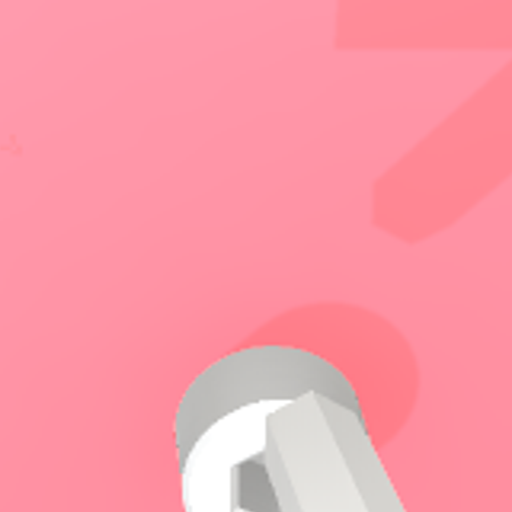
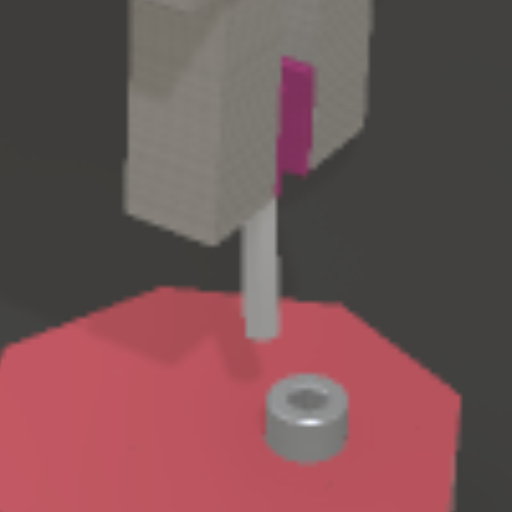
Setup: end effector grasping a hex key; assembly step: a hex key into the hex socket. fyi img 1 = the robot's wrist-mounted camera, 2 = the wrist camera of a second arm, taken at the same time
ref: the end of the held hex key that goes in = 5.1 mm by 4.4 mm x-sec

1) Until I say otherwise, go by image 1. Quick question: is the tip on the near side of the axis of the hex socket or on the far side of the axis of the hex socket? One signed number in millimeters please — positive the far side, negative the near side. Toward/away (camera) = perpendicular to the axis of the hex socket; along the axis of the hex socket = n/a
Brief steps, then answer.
Image 1: tip at (308, 435), hex socket at (281, 489)
Image 2: tip at (262, 333), hex socket at (308, 396)
Let g be the gap along the axis, d the offset away from image 1's camera, and s the offset to the right in image 1
s ≈ 2.0 mm
In image 1 it looks -2.3 mm out along the axis: 0.57 g + 0.82 d - 0.02 s = -2.3
In image 2 it looks 7.7 mm out along the axis: 0.82 g - 0.16 d + 0.55 s = 7.7
Solving: g = 6.6 mm, d = -7.4 mm
Answer: -7.4
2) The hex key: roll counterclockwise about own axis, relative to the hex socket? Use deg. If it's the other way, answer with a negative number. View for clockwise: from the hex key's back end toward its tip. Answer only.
-2
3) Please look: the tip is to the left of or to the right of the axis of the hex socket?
right
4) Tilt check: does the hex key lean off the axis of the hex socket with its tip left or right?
left
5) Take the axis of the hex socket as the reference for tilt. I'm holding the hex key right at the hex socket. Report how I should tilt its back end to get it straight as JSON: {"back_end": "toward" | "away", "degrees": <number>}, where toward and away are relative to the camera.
{"back_end": "away", "degrees": 5}
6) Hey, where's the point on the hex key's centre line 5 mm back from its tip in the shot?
(329, 484)
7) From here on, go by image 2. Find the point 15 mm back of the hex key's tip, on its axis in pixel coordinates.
(259, 229)
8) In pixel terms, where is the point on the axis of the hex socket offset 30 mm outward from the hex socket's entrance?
(319, 196)
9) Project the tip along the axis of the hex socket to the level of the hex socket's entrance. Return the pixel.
(260, 376)
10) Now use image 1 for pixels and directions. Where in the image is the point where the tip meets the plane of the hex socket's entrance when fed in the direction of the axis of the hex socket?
(290, 367)
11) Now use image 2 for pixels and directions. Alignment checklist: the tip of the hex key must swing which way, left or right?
left
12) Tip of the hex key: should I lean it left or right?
Left.
